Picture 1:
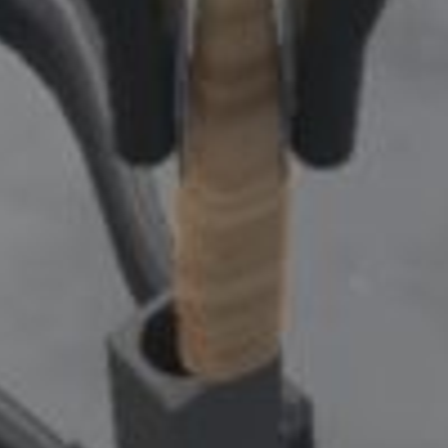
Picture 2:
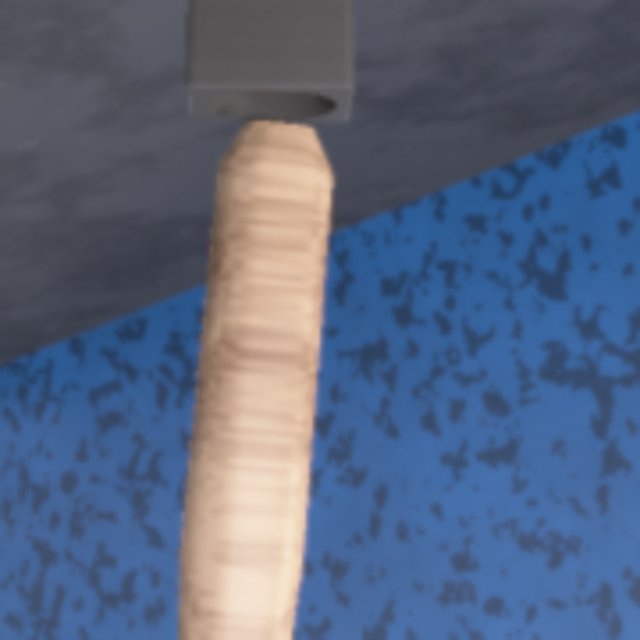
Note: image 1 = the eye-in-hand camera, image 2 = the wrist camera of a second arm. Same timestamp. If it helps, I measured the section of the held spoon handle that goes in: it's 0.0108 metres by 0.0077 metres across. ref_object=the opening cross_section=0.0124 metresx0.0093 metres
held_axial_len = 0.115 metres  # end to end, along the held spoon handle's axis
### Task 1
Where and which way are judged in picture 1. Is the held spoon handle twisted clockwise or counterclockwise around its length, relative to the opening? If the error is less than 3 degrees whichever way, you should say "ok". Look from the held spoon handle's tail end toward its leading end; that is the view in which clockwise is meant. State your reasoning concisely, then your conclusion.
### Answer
Across its leading end, its midline runs from (203,368) to (259,342)
Matched to the opening, that would run from (207,374) to (255,336)
So it's rolled about 14° clockwise
So: clockwise
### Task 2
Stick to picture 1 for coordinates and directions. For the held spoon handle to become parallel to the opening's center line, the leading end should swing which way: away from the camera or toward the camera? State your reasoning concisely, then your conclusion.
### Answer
Leading end at (231,355)
50 mm back along its center line: (233,111)
If it were straight, that would be at (227,36)
The difference has a component of 70.8 px toward the camera
At about 9.14 px/mm, that's 70.8 / 9.14 = 7.7 mm
Its tail end leans asin(7.7 / 50) = 9° that way, so its leading end points away from the camera
So: toward
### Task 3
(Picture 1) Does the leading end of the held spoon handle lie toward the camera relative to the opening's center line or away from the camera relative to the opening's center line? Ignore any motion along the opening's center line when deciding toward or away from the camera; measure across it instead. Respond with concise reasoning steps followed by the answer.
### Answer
Picture 1: leading end at (231,355), opening at (194,331)
Picture 2: leading end at (279,126), opening at (270,106)
Let g be the gap along the axis, d the offset away from picture 1's camera, and s the offset to the right in picture 1
s ≈ 3.8 mm
In picture 1 it looks -2.6 mm out along the axis: 0.55 g + 0.84 d - 0.01 s = -2.6
In picture 2 it looks 1.9 mm out along the axis: 0.96 g - 0.21 d + 0.17 s = 1.9
Solving: g = 0.6 mm, d = -3.4 mm
So: toward
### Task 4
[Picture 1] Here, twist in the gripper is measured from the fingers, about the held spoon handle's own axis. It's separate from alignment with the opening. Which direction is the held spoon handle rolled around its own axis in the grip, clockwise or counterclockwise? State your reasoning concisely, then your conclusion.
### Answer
Across its leading end, its midline runs from (203,368) to (259,342)
Square in the fingers, that would run from (200,355) to (262,355)
So it's rolled about 26° counterclockwise
So: counterclockwise
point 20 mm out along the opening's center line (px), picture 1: (190,217)
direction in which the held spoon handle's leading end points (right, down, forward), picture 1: [-0.01, 0.53, 0.85]
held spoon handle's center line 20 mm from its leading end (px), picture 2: (259,348)
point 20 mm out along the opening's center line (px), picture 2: (270,331)
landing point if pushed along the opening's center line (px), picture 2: (279,120)
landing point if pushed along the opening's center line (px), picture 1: (231,358)
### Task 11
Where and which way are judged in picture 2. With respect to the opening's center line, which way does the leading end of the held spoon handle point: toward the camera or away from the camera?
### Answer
toward
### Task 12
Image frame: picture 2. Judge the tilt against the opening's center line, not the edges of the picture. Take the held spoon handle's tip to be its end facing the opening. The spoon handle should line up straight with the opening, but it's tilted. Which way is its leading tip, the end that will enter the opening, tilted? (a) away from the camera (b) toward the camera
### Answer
b
